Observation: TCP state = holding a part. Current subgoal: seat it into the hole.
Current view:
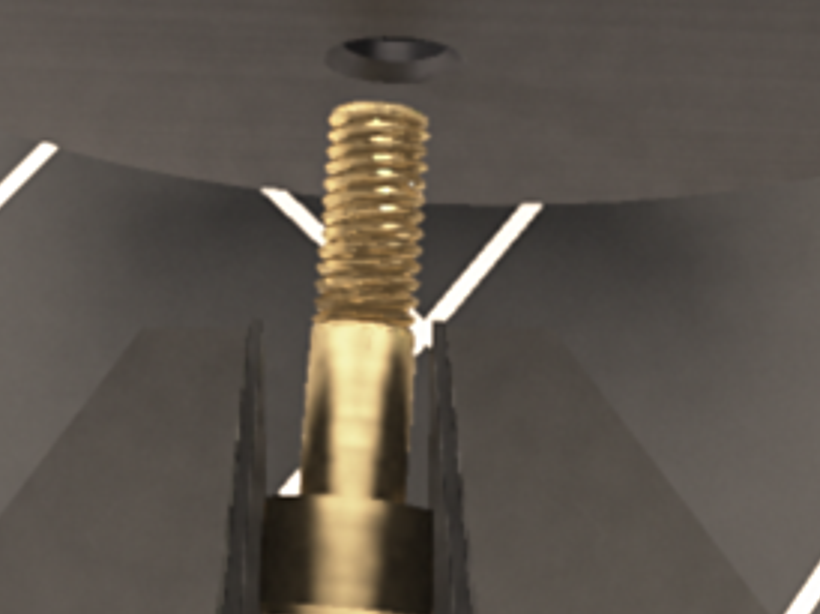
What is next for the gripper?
Tilt the part's rear end 2° to the right, pivoting on its tip. Move the part 1 mm to the right. Then push it straight in.
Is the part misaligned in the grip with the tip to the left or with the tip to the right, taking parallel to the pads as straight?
right
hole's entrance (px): (394, 61)
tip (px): (380, 115)
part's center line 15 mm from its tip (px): (360, 382)
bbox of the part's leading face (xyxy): [332, 100, 427, 130]
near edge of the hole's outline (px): (395, 43)
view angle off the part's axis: 73°
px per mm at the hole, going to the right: 16.5
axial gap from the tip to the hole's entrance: 3 mm
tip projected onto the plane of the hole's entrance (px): (381, 63)
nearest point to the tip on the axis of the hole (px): (393, 113)
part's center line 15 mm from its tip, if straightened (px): (372, 382)
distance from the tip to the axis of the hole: 1 mm
